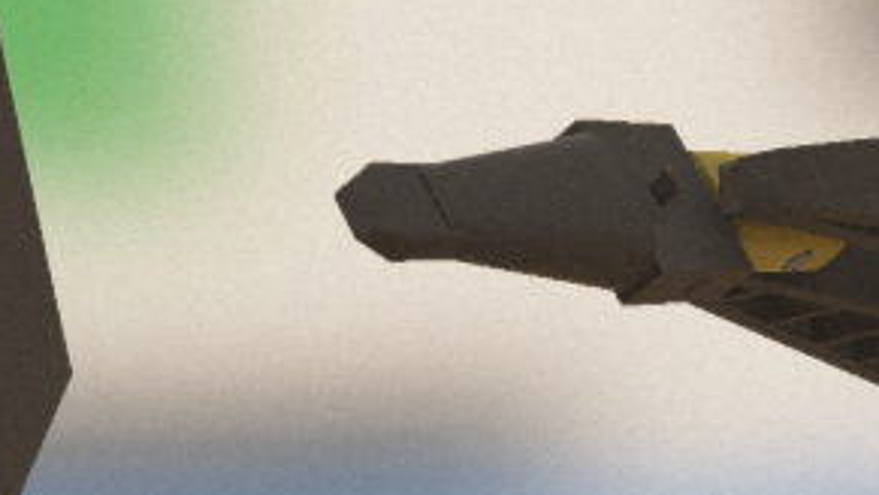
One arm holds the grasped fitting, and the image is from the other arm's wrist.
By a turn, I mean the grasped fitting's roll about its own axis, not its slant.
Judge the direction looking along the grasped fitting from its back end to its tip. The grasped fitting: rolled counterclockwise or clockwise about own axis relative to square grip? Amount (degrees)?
clockwise, 22°
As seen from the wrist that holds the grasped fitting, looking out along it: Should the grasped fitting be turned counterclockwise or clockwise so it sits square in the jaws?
counterclockwise
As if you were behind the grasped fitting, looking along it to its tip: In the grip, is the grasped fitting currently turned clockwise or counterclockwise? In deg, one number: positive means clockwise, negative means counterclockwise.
22
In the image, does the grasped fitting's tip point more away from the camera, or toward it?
toward
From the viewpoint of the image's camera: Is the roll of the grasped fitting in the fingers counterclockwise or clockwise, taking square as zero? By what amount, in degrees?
counterclockwise, 22°
